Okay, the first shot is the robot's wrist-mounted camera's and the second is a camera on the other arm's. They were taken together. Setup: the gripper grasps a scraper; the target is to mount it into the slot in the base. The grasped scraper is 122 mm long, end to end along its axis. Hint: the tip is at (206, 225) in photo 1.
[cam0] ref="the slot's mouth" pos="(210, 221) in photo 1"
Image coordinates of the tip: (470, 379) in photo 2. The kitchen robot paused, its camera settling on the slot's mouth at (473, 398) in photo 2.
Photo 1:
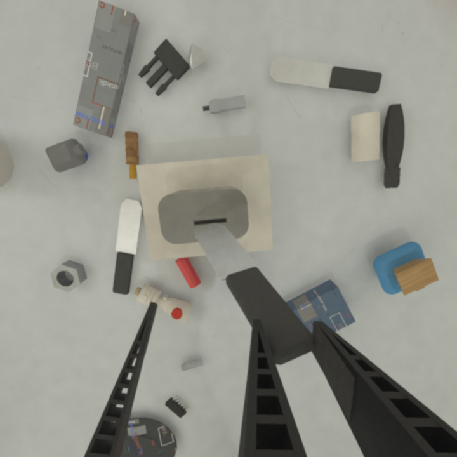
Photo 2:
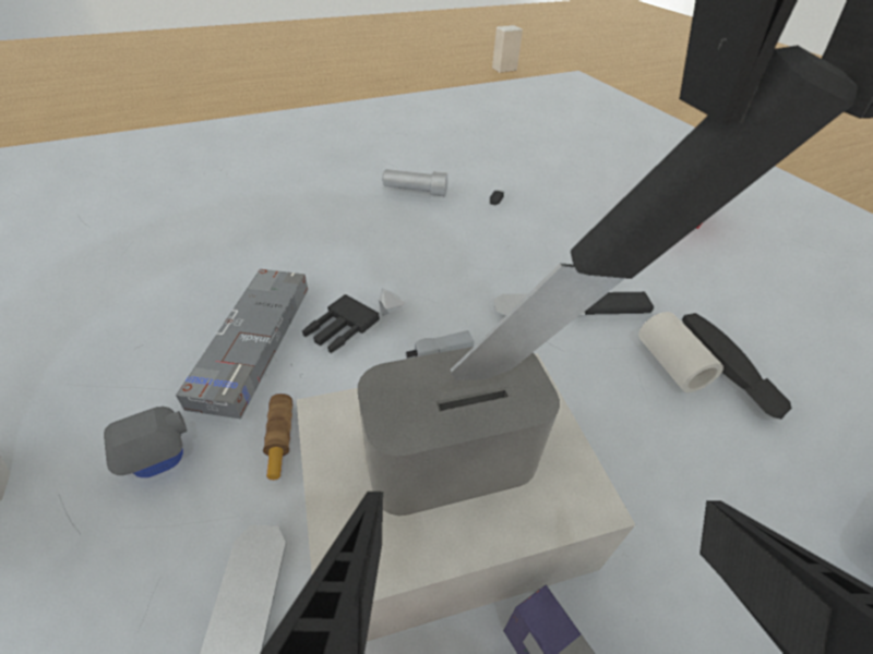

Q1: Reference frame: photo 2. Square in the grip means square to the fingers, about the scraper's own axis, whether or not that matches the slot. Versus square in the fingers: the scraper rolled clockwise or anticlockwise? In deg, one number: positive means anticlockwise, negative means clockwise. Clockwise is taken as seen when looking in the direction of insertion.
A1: 6
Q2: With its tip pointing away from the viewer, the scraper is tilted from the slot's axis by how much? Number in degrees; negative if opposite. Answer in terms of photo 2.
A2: 7
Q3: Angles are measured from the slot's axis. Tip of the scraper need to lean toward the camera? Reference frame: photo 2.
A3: Yes
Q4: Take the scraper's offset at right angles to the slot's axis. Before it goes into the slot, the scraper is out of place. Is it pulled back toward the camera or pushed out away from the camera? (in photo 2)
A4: Pulled back
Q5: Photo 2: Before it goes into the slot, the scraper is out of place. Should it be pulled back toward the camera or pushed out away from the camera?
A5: Pushed out
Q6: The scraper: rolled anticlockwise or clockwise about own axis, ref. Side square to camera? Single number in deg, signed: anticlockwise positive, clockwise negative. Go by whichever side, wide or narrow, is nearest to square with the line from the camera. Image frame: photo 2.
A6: -31
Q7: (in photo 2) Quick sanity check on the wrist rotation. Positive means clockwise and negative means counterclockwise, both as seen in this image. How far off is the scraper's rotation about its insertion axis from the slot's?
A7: -2°
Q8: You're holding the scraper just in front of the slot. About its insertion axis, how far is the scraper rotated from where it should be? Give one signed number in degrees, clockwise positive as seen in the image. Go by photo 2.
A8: -2°
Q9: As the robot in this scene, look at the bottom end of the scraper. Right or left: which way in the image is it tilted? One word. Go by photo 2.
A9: left
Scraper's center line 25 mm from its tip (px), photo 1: (216, 240)
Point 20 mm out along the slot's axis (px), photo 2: (479, 364)
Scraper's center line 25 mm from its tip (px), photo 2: (508, 346)
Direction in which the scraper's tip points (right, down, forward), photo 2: [-0.42, 0.50, 0.76]
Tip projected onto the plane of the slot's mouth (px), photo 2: (468, 400)
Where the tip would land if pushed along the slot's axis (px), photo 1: (207, 222)
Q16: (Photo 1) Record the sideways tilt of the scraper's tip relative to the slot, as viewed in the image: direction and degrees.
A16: Left, 20°
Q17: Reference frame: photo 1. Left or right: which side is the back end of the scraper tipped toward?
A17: Right
